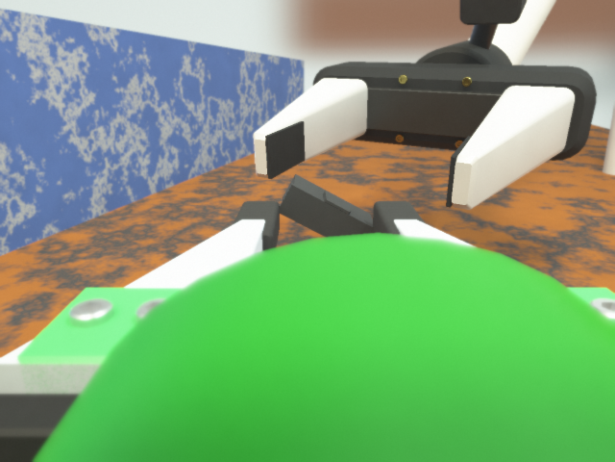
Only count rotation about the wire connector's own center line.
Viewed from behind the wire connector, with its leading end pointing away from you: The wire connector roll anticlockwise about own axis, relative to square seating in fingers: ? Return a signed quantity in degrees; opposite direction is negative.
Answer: -29
